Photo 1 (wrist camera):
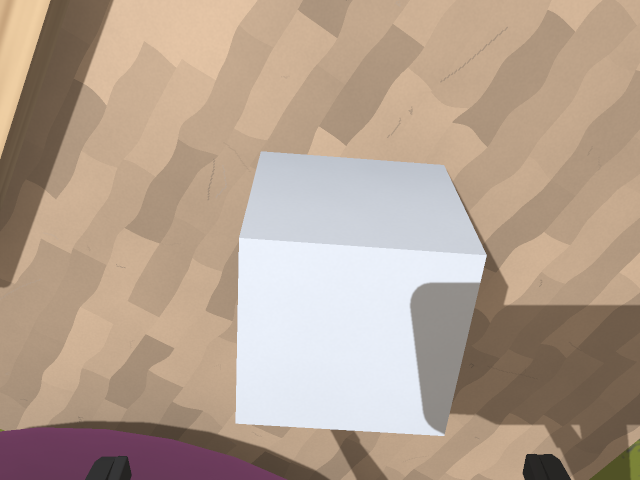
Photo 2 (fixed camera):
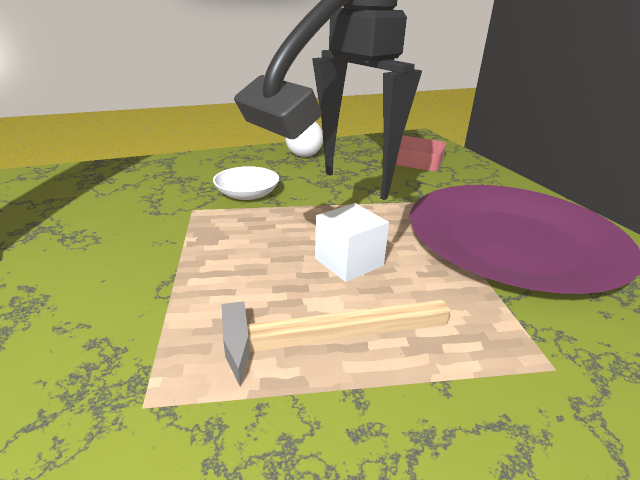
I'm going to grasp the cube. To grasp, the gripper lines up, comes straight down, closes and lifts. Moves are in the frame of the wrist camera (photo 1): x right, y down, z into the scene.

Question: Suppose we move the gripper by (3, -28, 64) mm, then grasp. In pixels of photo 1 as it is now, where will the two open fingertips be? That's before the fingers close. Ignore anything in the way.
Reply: (211, 283) and (460, 281)

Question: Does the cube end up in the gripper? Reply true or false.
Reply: true
